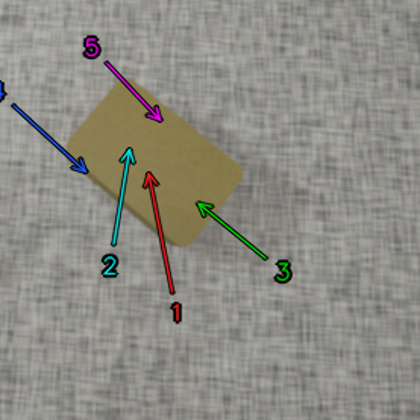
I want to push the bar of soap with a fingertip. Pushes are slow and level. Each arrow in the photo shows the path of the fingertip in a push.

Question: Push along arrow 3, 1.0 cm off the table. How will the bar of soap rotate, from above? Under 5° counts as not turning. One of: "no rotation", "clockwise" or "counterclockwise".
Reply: no rotation
